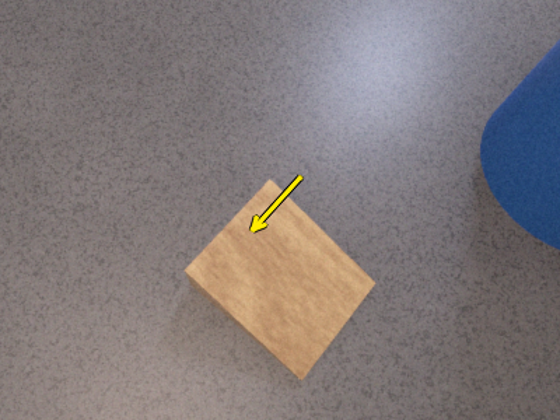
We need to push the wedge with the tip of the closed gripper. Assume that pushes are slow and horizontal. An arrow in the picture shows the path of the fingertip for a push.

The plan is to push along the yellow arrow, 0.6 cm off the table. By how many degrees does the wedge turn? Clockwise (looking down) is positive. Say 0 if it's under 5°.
-23
